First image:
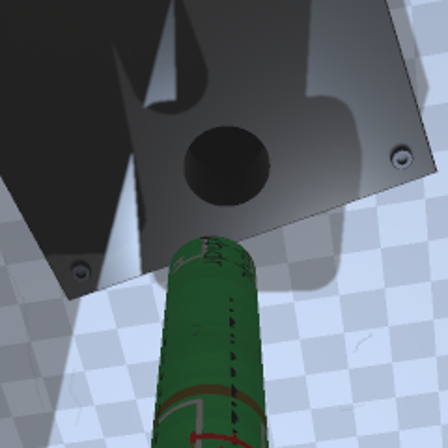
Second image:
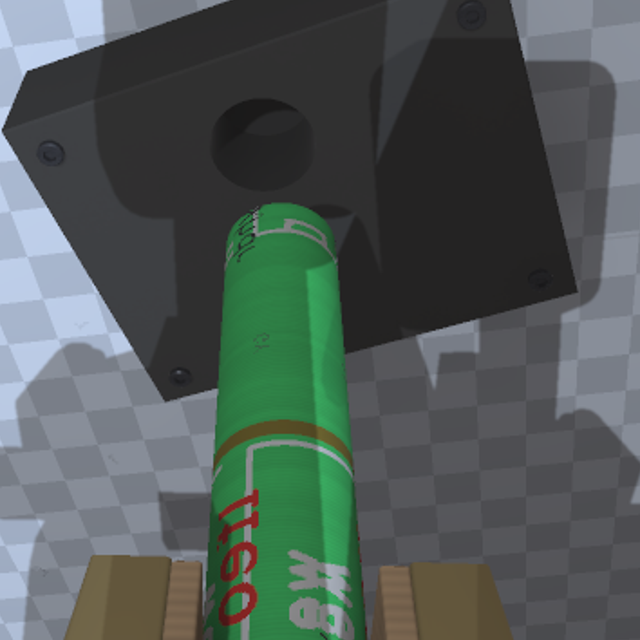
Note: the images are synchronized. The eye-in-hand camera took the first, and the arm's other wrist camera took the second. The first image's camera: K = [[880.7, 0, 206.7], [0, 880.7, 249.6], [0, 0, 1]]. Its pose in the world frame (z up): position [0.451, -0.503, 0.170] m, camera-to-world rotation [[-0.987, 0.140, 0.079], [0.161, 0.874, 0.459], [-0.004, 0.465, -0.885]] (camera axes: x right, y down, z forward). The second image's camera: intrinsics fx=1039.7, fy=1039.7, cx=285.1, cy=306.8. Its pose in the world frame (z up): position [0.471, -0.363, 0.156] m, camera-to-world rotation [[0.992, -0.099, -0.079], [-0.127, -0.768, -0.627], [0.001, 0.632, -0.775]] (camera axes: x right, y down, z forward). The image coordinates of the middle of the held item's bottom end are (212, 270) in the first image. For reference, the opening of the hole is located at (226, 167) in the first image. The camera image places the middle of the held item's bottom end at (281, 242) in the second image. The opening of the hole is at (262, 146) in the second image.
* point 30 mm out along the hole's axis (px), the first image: (229, 241)
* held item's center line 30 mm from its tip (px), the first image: (210, 388)
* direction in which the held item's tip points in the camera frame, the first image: [0.01, -0.48, 0.88]
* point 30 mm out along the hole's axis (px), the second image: (259, 266)
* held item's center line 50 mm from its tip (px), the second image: (284, 573)
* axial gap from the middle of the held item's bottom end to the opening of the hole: 30.8 mm
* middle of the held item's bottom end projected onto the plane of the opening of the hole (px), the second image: (281, 120)
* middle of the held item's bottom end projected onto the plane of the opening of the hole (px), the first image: (212, 189)

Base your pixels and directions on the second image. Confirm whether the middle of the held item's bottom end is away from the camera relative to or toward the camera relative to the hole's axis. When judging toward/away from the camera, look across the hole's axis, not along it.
toward

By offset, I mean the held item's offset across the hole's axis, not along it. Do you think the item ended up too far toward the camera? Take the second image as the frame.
Yes

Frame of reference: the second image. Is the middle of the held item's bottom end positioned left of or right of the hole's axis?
right

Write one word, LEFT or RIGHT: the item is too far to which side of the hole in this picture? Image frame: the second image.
RIGHT

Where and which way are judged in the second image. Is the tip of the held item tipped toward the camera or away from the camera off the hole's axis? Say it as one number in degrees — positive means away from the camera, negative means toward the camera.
1

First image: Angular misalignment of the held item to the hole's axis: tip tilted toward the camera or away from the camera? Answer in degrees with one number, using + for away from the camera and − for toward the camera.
-1

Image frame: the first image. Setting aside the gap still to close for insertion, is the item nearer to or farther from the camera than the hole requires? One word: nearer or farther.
farther
